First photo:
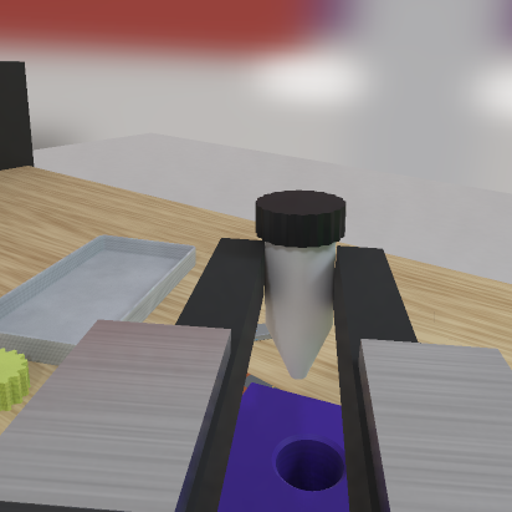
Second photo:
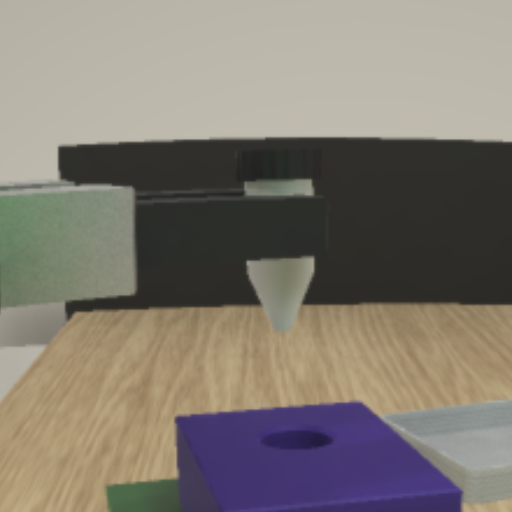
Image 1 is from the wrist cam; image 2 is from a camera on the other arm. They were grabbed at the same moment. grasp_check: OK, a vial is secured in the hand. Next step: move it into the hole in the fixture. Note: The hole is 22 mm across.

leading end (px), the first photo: (298, 374)
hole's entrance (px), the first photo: (310, 460)
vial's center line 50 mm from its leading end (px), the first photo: (300, 215)
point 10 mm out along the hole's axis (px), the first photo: (312, 434)
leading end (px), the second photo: (282, 330)
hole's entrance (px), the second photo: (296, 436)
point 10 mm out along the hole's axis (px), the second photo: (296, 405)
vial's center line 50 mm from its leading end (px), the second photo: (278, 163)
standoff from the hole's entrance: 3.2 cm
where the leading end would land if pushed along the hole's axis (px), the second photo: (283, 432)
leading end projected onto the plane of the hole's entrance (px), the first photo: (292, 462)

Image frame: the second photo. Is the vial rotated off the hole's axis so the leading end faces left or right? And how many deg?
right, 1°

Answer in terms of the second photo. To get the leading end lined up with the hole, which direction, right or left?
right

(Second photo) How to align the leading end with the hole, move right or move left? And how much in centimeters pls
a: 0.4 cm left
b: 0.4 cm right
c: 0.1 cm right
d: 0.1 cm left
b

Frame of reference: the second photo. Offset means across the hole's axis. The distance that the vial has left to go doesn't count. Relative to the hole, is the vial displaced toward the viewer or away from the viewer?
Away from the viewer

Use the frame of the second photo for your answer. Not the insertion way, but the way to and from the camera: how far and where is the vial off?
4 mm too far from the camera

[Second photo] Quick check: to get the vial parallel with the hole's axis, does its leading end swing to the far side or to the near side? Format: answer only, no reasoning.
far side

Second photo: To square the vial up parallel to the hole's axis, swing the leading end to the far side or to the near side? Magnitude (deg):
far side, 2°
